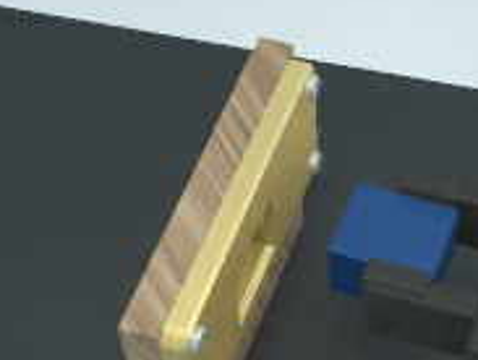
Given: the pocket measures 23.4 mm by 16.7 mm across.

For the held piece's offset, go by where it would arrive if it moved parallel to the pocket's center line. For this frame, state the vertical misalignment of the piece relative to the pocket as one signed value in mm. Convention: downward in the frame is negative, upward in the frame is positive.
+12 mm
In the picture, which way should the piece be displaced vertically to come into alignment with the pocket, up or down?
Down
